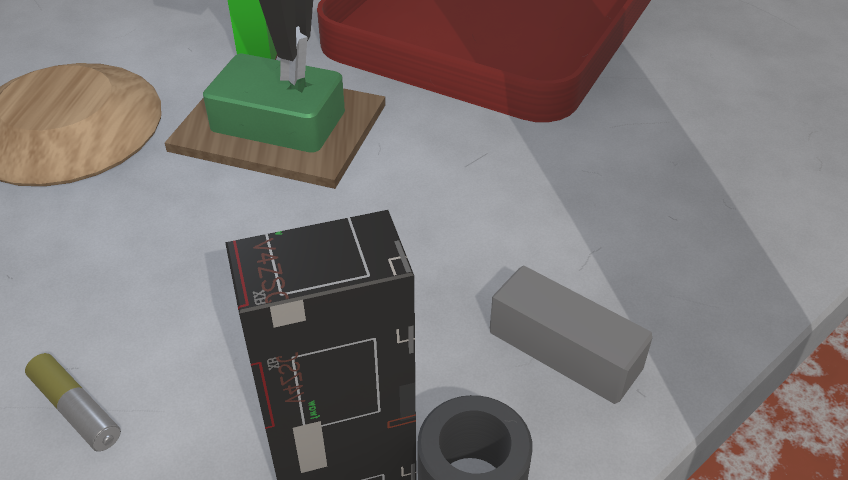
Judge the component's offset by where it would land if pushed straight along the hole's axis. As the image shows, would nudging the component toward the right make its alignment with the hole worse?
No

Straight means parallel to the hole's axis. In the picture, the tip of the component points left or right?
left

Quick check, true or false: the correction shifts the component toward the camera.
False

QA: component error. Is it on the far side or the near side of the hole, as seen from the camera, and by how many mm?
Near side, 4.1 mm

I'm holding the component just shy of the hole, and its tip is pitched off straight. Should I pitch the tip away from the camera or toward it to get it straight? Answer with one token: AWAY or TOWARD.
TOWARD

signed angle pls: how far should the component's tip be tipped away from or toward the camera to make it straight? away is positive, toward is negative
-16°
